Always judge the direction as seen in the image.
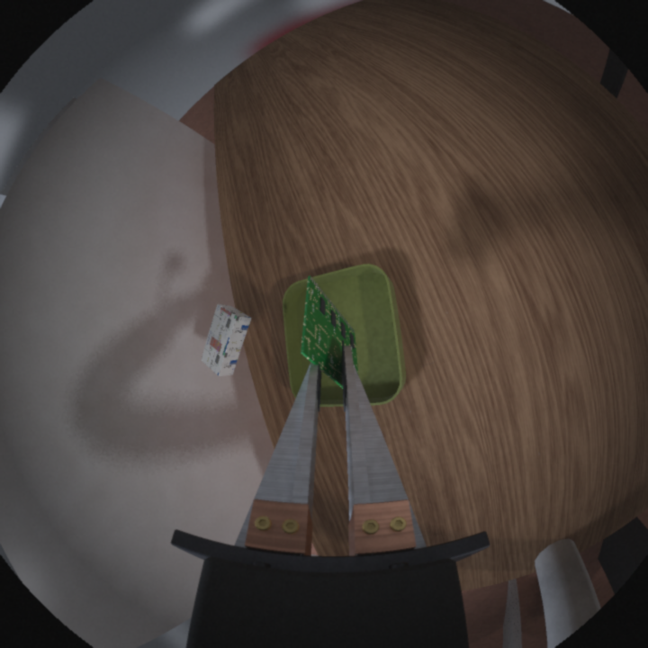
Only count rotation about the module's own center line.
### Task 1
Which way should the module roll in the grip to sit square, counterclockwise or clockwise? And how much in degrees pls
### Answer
Clockwise, 30°
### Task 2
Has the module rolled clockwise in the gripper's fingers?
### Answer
No
